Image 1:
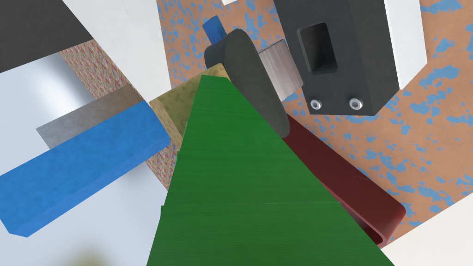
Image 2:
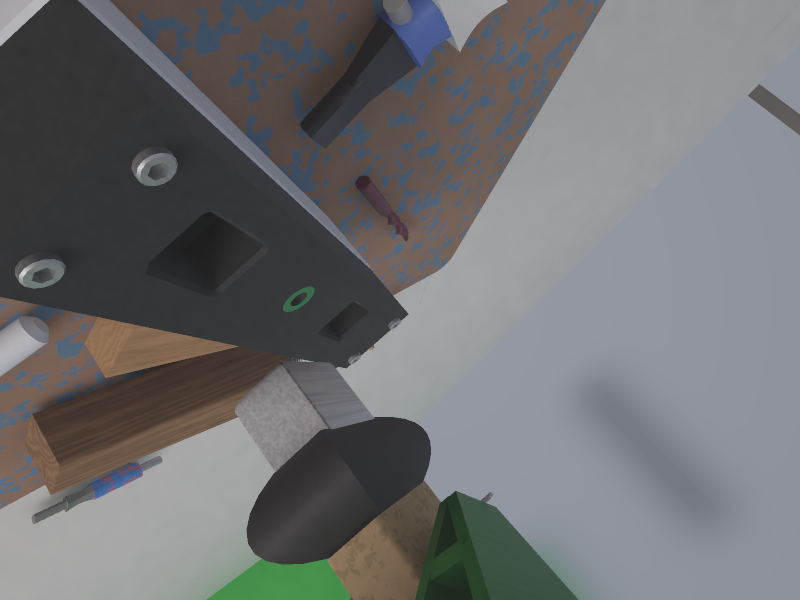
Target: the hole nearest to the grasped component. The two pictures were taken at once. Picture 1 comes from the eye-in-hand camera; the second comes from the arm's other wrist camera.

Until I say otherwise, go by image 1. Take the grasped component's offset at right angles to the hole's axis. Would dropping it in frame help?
Yes
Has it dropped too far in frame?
No
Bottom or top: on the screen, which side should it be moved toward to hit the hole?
bottom
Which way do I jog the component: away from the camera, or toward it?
away
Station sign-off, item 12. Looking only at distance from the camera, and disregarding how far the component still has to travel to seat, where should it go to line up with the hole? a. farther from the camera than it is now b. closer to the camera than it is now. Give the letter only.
a
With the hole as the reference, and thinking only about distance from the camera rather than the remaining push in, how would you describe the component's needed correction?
Further from the camera
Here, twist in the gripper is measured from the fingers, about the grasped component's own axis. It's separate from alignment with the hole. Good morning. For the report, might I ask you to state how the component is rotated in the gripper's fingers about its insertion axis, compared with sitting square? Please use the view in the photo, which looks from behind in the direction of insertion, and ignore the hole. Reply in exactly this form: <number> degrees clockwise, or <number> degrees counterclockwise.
27 degrees clockwise
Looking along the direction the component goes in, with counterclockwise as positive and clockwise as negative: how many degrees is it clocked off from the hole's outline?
7°
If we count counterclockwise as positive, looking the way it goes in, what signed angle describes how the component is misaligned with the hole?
7°
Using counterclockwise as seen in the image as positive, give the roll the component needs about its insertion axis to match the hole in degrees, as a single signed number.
-7
